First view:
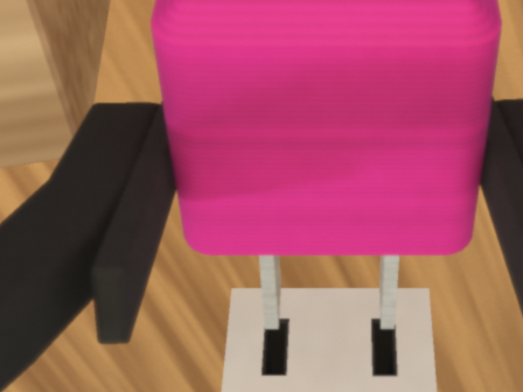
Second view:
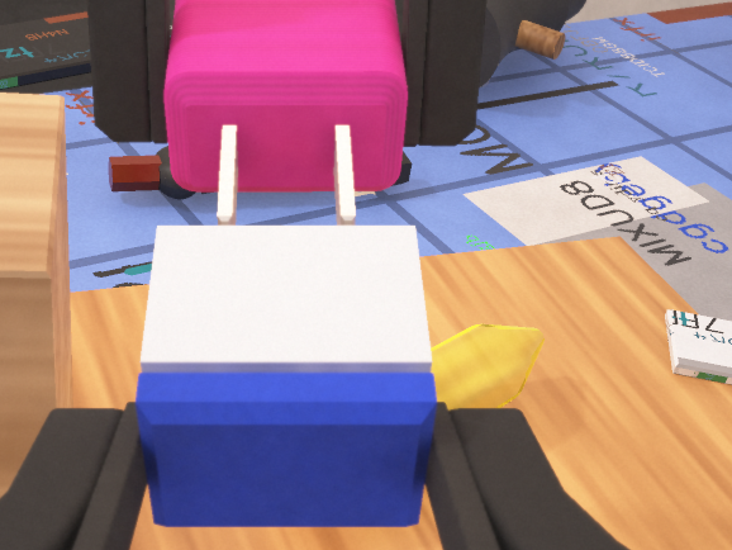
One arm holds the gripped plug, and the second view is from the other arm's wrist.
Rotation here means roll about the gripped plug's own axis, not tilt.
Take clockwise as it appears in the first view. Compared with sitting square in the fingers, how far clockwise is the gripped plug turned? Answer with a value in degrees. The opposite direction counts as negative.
1
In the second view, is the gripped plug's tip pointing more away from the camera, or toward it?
Toward
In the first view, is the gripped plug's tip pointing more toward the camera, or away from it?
Away
